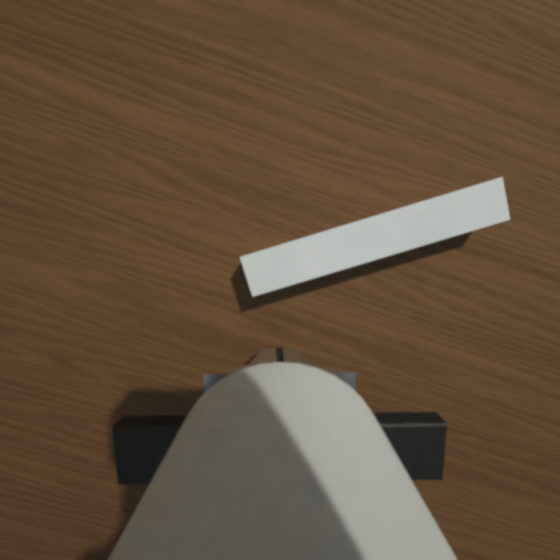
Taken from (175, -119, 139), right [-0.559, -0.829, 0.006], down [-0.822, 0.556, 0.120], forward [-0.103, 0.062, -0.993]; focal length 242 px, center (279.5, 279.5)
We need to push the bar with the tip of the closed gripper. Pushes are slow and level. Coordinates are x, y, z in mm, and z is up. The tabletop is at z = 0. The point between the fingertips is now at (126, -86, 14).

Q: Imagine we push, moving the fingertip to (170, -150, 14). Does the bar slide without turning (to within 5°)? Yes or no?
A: No

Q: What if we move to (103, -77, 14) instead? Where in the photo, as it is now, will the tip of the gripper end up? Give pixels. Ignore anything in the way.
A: (289, 400)

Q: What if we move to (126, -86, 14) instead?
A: (279, 359)
